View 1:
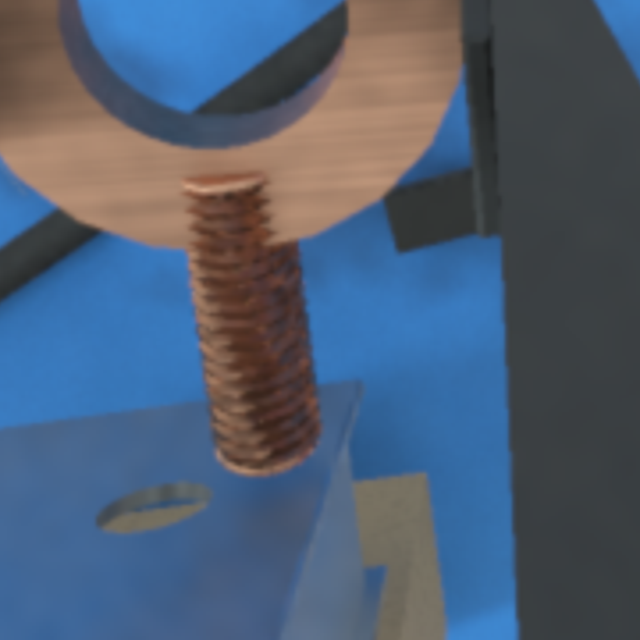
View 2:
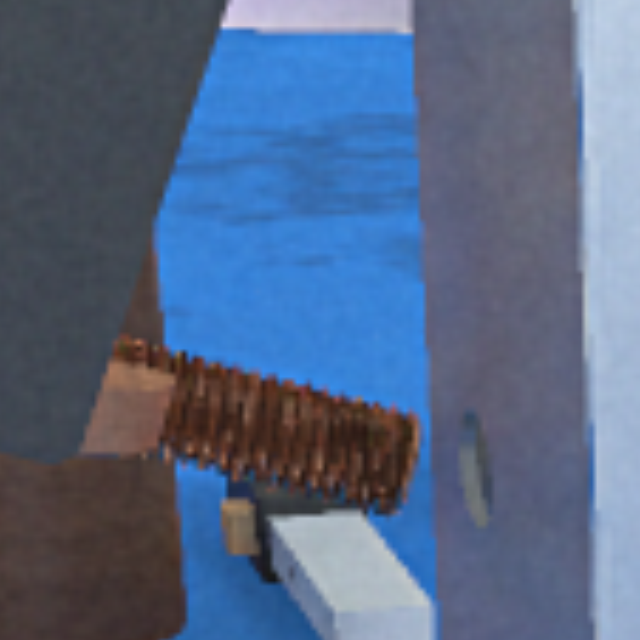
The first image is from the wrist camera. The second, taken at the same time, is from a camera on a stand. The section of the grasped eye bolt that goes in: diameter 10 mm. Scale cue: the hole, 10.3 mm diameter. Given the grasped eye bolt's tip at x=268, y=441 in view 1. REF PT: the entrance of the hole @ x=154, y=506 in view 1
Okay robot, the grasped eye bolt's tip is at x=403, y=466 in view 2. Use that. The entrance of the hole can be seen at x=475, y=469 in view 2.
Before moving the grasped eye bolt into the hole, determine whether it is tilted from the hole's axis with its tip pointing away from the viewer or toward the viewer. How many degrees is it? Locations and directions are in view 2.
away, 1 degree
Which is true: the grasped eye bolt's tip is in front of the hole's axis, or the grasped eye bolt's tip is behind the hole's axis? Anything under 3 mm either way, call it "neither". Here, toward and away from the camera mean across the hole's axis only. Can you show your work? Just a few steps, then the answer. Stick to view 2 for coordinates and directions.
View 2: tip at x=403, y=466, hole at x=475, y=469
View 1: tip at x=268, y=441, hole at x=154, y=506
Let g be the gap along the axis, d the offset away from view 2's camera, and s the offset downward in view 2
s ≈ -0.8 mm
In view 2 it looks 6.2 mm out along the axis: 0.97 g + 0.25 d = 6.2
In view 1 it looks 10.6 mm across the axis (right is positive): 1.0 d + 0.04 s = 10.6
Solving: g = 3.7 mm, d = 10.6 mm
So: behind
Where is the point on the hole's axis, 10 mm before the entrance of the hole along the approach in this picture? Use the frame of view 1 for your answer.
x=141, y=392
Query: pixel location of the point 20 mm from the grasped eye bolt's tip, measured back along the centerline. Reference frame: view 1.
x=242, y=246
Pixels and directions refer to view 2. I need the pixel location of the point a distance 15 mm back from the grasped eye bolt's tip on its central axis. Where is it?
x=238, y=423
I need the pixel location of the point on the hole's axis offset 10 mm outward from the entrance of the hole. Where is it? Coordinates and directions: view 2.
x=361, y=479
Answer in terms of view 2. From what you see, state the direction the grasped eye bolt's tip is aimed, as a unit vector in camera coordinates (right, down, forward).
[0.89, 0.22, 0.41]
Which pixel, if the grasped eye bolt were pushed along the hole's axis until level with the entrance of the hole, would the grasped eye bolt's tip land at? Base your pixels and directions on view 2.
x=444, y=462
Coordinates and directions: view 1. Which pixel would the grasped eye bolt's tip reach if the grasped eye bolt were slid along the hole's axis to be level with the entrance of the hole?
x=273, y=482
